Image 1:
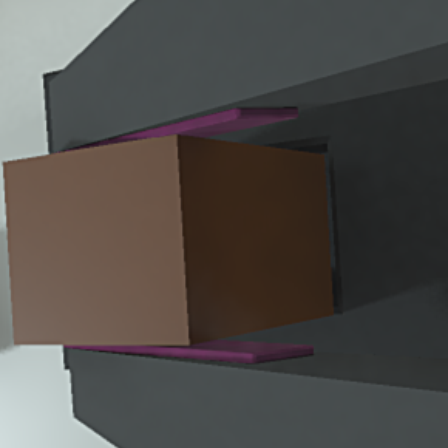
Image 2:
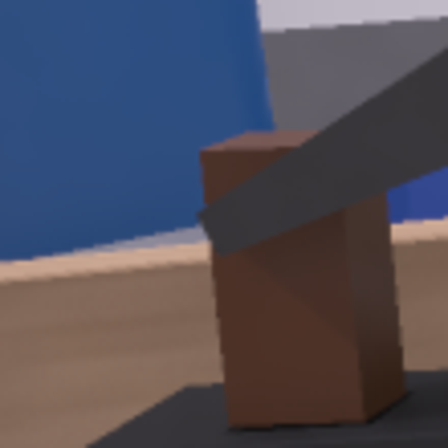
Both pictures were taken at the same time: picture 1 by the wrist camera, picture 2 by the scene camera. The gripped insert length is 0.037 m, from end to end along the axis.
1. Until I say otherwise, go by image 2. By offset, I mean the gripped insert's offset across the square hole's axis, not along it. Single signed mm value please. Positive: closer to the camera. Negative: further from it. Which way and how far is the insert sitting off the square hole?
1
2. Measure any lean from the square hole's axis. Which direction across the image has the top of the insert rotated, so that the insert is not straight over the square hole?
Right
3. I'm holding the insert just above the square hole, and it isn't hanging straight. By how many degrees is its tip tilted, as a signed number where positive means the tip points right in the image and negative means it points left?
-2°
